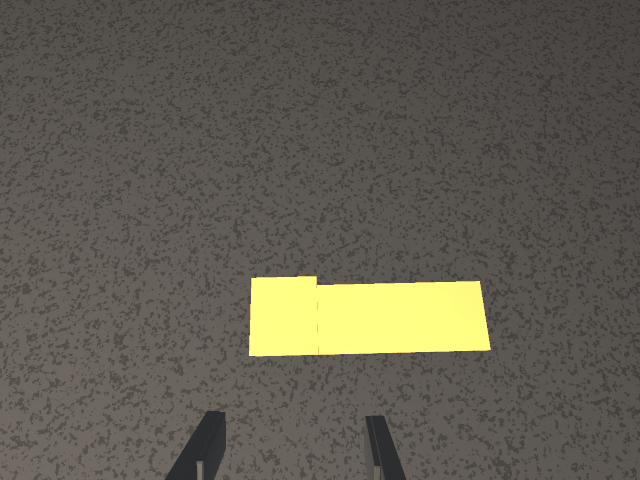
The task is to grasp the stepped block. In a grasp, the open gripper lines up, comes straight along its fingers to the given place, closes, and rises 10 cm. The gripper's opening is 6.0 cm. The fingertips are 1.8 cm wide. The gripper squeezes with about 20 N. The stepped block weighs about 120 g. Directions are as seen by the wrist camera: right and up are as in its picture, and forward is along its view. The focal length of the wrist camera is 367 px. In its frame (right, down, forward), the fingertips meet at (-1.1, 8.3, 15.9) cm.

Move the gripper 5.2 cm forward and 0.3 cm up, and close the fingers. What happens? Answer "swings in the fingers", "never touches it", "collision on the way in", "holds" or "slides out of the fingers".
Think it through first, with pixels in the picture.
Open fingertips: (249, 377) and (353, 380)
Their height above the table: 2.0 cm
Way in: clear.
Between the pads: nothing. They close 0.5 cm to the side of it.
Answer: never touches it

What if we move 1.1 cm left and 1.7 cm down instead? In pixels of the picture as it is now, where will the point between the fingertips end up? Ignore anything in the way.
(269, 470)
